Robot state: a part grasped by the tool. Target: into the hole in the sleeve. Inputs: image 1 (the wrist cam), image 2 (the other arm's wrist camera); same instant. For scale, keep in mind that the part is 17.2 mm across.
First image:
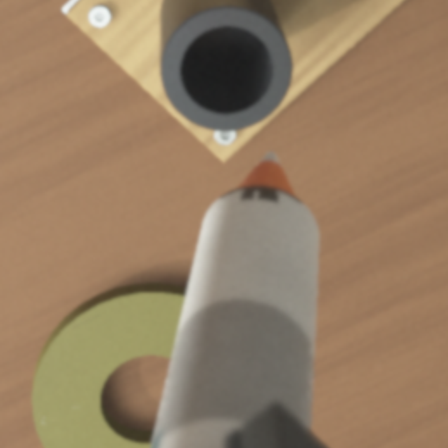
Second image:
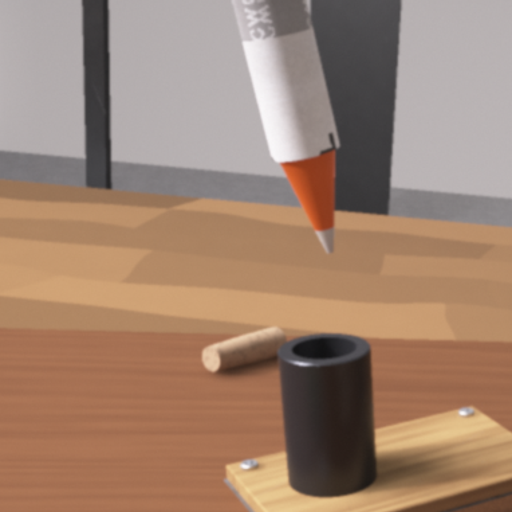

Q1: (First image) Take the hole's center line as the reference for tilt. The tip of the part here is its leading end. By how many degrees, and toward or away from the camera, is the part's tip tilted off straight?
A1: 2 degrees, toward the camera.
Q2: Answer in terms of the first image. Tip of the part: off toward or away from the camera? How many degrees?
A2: Toward, 2°
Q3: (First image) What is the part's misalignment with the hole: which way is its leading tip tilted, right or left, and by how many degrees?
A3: Right, 10 degrees
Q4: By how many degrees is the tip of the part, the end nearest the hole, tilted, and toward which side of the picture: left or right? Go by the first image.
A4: 10° to the right
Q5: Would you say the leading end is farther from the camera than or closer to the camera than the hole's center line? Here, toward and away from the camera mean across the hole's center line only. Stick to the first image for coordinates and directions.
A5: farther
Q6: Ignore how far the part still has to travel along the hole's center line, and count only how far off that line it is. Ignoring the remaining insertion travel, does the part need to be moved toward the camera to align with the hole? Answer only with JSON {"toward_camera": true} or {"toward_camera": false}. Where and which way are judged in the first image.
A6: {"toward_camera": true}
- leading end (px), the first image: (271, 156)
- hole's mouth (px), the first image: (226, 70)
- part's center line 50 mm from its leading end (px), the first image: (247, 330)
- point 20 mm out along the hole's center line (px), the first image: (233, 106)
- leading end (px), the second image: (330, 252)
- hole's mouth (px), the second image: (324, 347)
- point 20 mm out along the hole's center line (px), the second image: (319, 278)
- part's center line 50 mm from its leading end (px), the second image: (283, 58)
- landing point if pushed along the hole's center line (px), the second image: (336, 356)
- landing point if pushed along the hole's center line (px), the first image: (256, 98)
